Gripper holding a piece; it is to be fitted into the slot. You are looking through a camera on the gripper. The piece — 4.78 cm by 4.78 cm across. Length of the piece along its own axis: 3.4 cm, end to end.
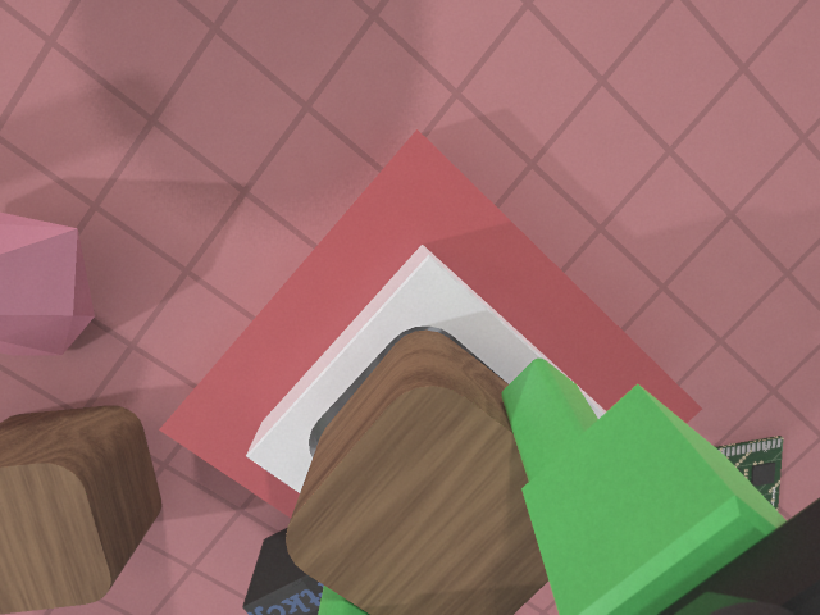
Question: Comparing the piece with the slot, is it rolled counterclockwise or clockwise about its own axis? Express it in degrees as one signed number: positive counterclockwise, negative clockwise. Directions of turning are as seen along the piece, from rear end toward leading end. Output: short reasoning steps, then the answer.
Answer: Across its leading end, its midline runs from (359, 386) to (502, 489)
Matched to the slot, that would run from (363, 382) to (498, 493)
So it's rolled about 3° counterclockwise
=> 3
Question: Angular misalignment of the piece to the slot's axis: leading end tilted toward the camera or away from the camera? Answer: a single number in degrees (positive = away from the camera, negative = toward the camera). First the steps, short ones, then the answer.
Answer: Leading end at (433, 439)
30 mm back along its center line: (440, 516)
If it were straight, that would be at (449, 518)
The difference has a component of 3.9 px toward the camera
At about 4.23 px/mm, that's 3.9 / 4.23 = 0.9 mm
Its rear end leans asin(0.9 / 30) = 2° that way, so its leading end points away from the camera
=> 2
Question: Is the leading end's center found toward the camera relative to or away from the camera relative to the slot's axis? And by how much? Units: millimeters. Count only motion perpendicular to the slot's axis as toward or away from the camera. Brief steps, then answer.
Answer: Leading end at (433, 439), slot at (427, 437)
Gap along the axis ≈ 3.5 mm
Pushed straight in, it lands at (431, 433)
Its miss has a component of 3.7 px toward the camera
Scale that way ≈ 3.34 px/mm
Offset = 3.7 / 3.34 = 1.1 mm
=> Toward, 1.1 mm
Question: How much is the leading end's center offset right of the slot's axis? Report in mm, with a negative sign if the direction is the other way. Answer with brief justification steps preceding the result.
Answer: Leading end at (433, 439), slot at (427, 437)
Gap along the axis ≈ 3.5 mm
Pushed straight in, it lands at (431, 433)
Its miss has a component of 5.3 px right
Scale that way ≈ 3.75 px/mm
Offset = 5.3 / 3.75 = 1.4 mm
=> 1.4
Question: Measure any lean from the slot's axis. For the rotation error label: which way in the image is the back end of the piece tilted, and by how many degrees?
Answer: Left, 3°
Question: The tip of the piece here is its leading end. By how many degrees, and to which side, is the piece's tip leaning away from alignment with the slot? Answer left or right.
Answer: 3 degrees, right
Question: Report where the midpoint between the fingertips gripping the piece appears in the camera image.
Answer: (442, 485)
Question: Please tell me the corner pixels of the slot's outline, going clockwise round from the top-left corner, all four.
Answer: (421, 308), (558, 427), (432, 548), (291, 448)
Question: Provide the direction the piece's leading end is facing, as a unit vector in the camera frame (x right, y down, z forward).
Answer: [-0.01, -0.25, 0.97]
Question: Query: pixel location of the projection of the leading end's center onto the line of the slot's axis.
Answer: (428, 444)
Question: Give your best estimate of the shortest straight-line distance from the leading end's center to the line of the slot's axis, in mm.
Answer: 1.8 mm
